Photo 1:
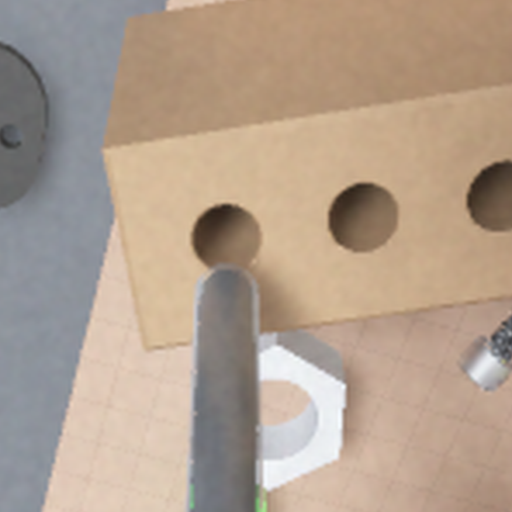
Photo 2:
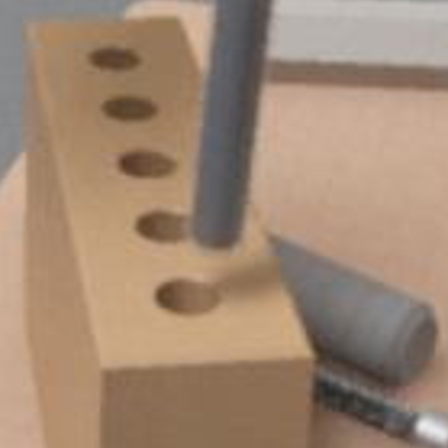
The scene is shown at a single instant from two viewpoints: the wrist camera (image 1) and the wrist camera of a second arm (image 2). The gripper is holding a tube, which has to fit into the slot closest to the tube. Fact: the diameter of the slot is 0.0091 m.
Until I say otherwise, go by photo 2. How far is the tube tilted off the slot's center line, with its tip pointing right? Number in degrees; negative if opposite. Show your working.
Tip at (214, 242)
30 mm back along its center line: (239, 40)
If it were straight, that would be at (225, 39)
The difference has a component of 13.4 px right
At about 7.89 px/mm, that's 13.4 / 7.89 = 1.7 mm
Its back end leans asin(1.7 / 30) = 3° that way, so its tip points left
So: -3
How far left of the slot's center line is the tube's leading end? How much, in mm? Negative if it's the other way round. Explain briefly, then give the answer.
Tip at (214, 242), slot at (187, 295)
Gap along the axis ≈ 8.5 mm
Pushed straight in, it lands at (211, 296)
Its miss has a component of 23.8 px right
Scale that way ≈ 7.39 px/mm
Offset = 23.8 / 7.39 = 3.2 mm
So: -3.2
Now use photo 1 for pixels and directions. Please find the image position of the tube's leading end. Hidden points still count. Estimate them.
(226, 290)
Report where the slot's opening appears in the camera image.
(226, 239)
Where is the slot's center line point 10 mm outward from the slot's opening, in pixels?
(226, 270)
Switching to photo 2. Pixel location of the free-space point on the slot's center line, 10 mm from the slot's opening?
(191, 232)
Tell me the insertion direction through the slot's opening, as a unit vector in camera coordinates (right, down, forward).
[-0.02, 0.91, 0.41]
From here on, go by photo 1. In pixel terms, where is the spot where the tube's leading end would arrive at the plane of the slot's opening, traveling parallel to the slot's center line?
(226, 263)
